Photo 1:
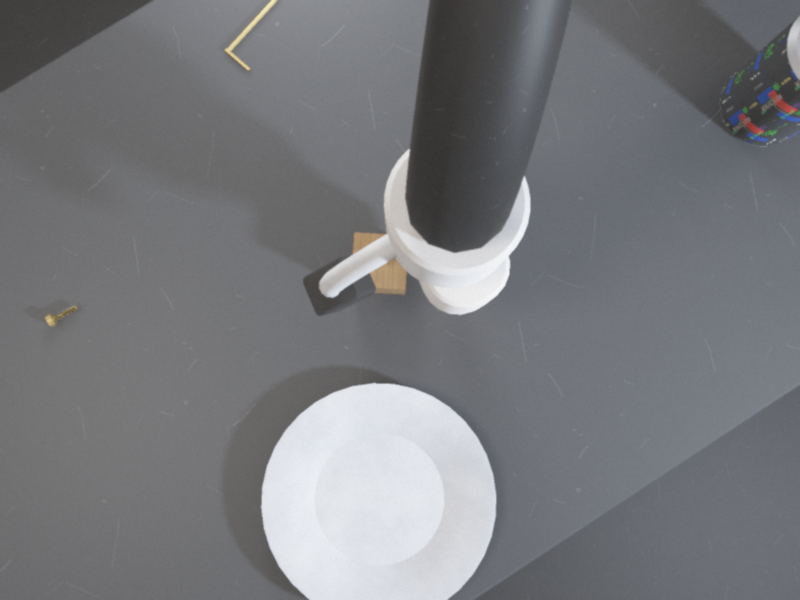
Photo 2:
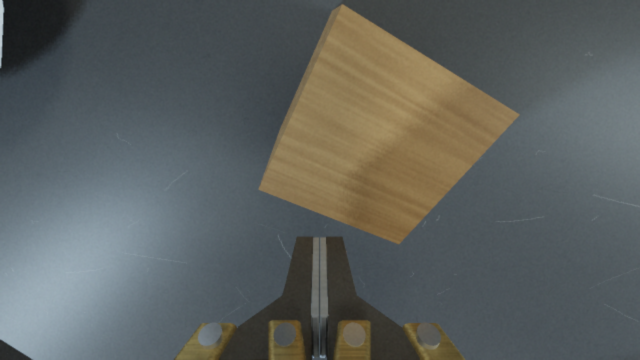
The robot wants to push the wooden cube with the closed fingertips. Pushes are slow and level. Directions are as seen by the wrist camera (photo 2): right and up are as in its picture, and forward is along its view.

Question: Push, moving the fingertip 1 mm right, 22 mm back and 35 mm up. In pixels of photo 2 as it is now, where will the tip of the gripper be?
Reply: (323, 141)

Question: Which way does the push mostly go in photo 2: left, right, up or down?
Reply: up

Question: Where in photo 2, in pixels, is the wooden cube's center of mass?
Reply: (364, 123)

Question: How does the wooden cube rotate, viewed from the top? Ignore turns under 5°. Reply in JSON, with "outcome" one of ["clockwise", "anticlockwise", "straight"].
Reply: {"outcome": "clockwise"}
